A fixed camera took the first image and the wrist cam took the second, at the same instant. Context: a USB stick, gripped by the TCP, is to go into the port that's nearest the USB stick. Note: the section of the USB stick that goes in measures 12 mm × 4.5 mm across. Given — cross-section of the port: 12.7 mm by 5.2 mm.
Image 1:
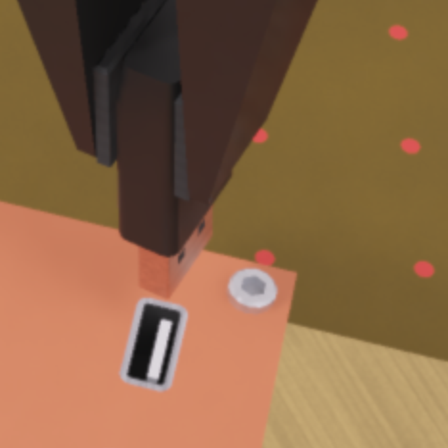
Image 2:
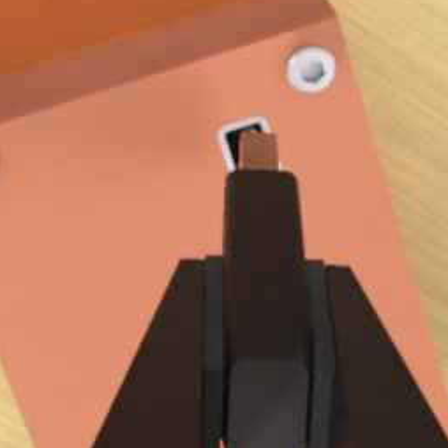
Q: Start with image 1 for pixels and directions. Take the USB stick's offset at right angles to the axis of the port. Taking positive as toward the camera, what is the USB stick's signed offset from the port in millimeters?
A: -5.4 mm
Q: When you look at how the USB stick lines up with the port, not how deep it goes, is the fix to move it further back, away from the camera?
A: No
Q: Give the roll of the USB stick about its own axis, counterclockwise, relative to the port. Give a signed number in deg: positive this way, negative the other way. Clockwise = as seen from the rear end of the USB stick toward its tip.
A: -18
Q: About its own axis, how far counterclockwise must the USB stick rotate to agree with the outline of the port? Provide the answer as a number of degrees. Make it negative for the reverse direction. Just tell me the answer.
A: 18
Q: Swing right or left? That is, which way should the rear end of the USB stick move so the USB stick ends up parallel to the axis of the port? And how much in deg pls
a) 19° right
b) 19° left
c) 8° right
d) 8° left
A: c
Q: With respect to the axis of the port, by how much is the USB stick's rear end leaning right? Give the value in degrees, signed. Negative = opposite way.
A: -8
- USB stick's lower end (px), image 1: (175, 261)
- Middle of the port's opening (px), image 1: (154, 343)
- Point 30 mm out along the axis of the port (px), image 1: (190, 203)
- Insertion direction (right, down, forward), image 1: [-0.05, 0.56, 0.83]
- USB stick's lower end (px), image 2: (256, 173)
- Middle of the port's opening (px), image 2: (254, 167)
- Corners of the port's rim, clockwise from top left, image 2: (223, 132), (259, 121), (285, 201), (249, 212)
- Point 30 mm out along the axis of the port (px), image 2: (293, 292)
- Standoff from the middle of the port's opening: 11.4 mm
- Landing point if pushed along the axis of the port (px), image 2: (244, 132)
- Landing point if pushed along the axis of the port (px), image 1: (162, 312)
